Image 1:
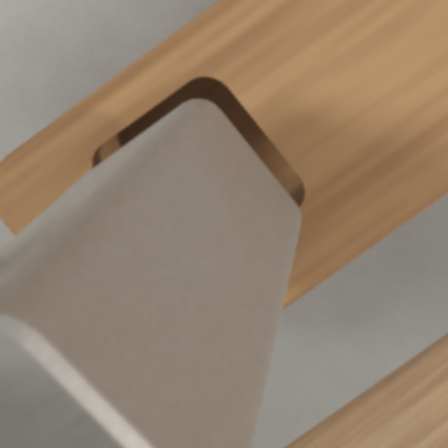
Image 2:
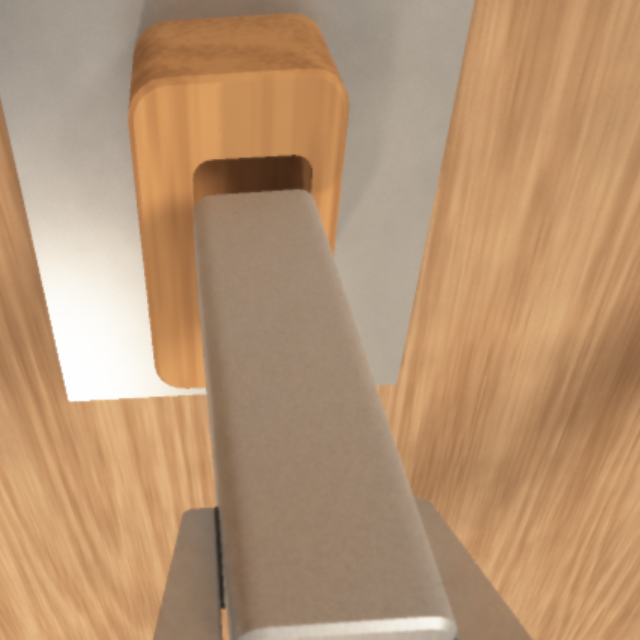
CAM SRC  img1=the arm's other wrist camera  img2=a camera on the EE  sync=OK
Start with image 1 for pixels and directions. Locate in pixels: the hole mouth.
(200, 179)
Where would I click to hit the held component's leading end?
(194, 203)
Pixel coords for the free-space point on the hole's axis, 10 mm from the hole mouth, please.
(195, 189)
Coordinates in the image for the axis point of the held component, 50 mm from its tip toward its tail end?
(149, 275)
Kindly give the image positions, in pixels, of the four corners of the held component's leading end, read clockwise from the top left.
(80, 185), (203, 96), (303, 220), (185, 303)
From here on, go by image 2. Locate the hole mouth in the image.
(252, 213)
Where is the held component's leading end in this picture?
(253, 245)
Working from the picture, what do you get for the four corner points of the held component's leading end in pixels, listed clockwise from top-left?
(196, 198), (310, 190), (303, 288), (201, 295)
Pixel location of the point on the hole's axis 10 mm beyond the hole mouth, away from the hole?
(254, 231)
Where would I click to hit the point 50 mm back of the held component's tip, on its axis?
(274, 357)
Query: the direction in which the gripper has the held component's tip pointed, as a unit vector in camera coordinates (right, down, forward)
[-0.04, -0.72, 0.69]
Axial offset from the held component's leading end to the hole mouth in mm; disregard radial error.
17.8 mm
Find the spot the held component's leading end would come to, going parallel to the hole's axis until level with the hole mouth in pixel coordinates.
(248, 213)
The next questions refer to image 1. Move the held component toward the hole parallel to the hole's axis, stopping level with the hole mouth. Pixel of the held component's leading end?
(204, 183)
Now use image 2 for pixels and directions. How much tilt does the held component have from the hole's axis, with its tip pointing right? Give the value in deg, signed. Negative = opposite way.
-1
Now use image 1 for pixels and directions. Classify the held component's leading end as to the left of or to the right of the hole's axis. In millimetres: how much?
right, 0.6 mm
